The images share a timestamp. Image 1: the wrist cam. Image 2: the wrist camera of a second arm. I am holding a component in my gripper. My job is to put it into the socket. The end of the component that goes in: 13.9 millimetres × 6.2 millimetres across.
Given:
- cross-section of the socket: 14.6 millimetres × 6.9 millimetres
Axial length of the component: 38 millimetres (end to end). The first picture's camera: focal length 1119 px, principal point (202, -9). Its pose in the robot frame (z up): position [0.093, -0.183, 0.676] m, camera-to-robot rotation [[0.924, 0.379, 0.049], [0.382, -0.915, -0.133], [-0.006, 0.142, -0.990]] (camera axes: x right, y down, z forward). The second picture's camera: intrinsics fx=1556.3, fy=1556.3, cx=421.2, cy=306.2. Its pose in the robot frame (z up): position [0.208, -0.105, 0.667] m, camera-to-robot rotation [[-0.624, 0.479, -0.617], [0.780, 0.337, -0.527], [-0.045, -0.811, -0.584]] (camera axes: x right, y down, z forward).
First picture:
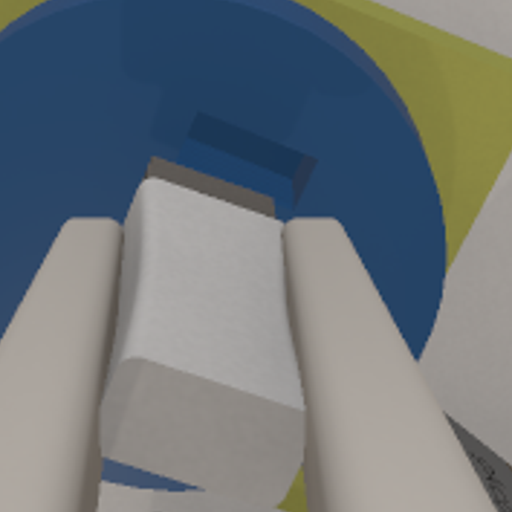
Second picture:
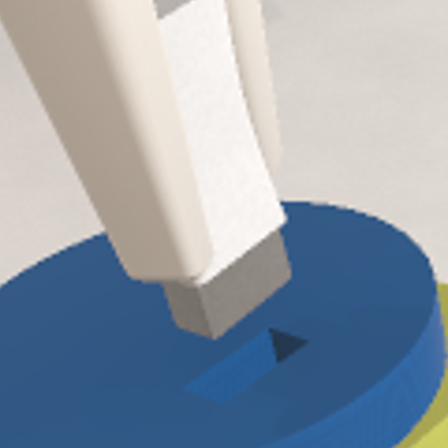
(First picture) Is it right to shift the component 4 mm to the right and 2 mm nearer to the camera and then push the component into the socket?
No. Swing the component's rear end 3 deg to the left, pivoting on its tip. Then make that move, and slide it straight in.
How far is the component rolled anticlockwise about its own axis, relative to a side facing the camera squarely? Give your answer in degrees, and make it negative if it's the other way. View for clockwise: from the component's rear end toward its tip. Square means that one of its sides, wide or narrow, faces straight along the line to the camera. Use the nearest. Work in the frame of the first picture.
-21
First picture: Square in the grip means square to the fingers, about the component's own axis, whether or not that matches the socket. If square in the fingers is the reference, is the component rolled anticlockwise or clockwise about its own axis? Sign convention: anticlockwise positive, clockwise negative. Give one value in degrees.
-21
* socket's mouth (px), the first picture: (246, 161)
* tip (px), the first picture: (202, 200)
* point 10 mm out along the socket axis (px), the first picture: (244, 201)
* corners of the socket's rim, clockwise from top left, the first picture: (197, 110), (318, 159), (293, 211), (174, 163)
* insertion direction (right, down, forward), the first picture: [0.06, -0.26, 0.96]
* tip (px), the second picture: (235, 303)
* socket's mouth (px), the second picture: (247, 364)
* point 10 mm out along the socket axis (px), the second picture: (229, 292)
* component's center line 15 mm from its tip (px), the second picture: (203, 195)
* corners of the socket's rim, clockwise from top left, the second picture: (182, 388), (268, 327), (309, 341), (223, 404)
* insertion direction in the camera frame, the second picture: [0.15, 0.85, 0.51]
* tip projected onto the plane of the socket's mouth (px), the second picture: (245, 342)
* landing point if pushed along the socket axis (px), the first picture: (205, 178)
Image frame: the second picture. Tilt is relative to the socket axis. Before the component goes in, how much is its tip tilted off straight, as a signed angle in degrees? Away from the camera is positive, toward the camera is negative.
+2°
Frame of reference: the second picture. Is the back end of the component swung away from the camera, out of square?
No
